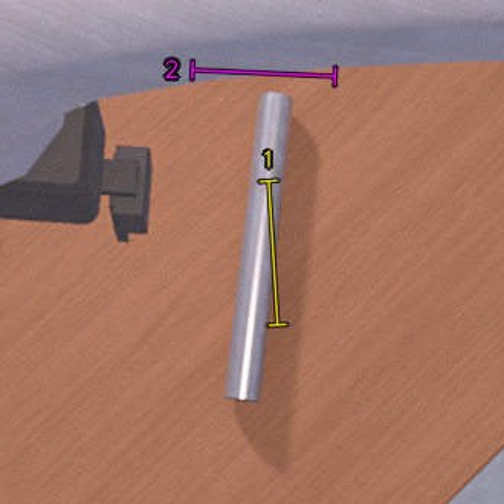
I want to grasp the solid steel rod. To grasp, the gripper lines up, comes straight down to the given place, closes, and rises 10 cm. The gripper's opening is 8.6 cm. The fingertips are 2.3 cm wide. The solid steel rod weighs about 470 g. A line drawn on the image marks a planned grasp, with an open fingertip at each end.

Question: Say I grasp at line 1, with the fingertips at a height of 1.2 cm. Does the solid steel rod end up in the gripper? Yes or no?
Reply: No
